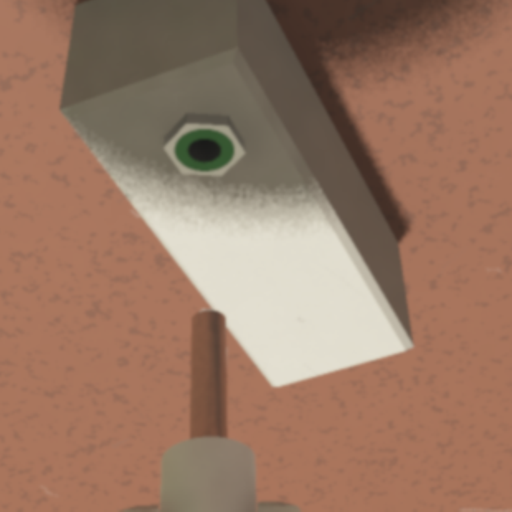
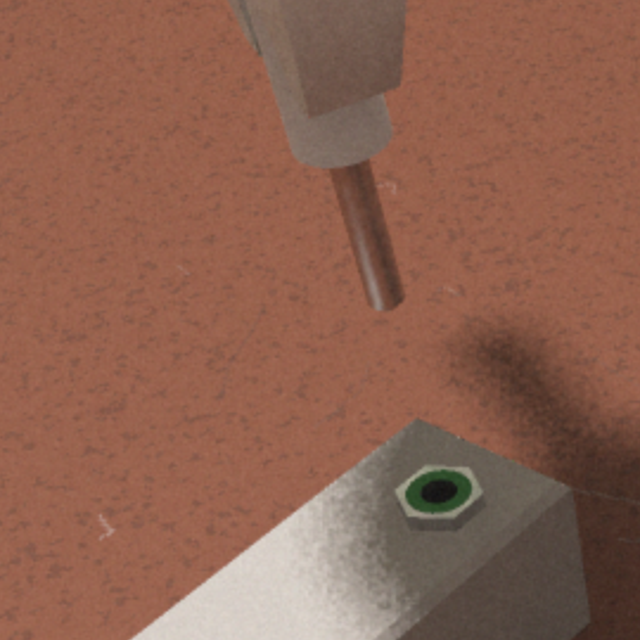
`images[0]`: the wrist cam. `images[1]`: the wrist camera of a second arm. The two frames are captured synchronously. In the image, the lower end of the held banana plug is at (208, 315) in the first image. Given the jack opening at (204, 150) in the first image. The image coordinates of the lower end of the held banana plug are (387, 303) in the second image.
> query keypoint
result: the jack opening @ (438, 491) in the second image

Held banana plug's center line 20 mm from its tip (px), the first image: (208, 478)
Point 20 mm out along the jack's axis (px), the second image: (406, 344)
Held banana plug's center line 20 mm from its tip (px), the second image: (336, 119)
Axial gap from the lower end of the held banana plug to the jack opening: 25.8 mm
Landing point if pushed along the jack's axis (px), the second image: (431, 498)
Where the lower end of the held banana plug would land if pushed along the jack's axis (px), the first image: (210, 156)
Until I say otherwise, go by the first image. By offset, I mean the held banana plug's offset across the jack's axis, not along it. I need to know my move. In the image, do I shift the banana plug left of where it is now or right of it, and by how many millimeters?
Left of it, 0.8 mm
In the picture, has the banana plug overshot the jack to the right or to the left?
It has overshot to the right.
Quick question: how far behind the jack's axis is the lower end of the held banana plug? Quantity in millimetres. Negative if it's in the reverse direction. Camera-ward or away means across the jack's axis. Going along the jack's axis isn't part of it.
1.2
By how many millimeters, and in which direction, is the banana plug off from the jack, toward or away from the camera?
1.2 mm away from the camera
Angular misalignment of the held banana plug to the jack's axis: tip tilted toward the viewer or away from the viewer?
Toward
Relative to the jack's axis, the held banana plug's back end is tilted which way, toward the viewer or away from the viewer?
Away
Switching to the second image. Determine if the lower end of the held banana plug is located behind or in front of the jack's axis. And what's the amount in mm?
In front, 1.0 mm
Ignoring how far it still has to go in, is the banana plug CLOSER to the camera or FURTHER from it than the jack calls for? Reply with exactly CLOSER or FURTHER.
CLOSER
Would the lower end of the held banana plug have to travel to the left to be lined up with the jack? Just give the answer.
No
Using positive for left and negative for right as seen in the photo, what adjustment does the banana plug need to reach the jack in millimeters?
-1.0 mm
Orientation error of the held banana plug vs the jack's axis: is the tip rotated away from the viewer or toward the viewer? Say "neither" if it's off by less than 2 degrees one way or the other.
neither
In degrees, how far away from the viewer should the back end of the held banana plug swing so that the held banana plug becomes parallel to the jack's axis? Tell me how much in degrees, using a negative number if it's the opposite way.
1
